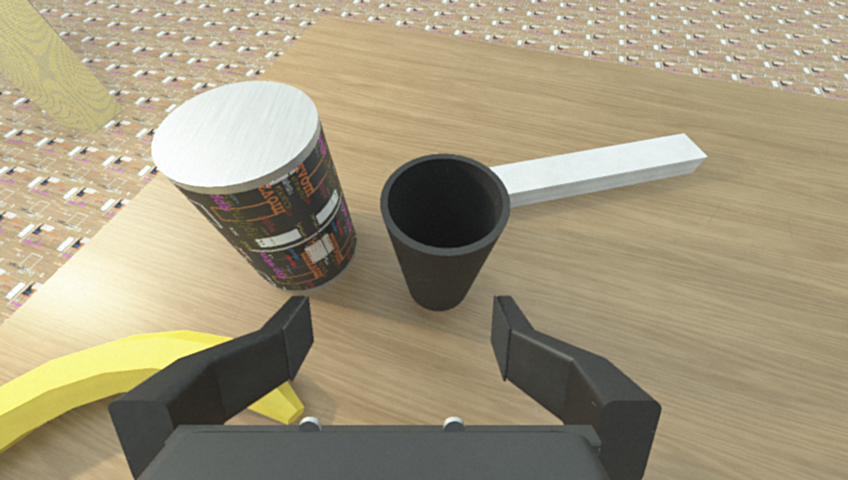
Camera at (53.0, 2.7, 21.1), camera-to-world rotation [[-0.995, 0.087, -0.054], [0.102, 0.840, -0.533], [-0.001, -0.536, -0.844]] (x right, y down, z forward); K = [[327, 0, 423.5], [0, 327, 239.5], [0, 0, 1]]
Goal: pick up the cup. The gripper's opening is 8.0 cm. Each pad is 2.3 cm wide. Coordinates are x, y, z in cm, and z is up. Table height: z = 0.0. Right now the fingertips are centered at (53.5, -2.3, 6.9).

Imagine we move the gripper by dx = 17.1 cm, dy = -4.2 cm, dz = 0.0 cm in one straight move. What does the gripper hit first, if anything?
Nothing

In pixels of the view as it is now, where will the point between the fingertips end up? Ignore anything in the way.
(43, 270)

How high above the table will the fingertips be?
6.9 cm
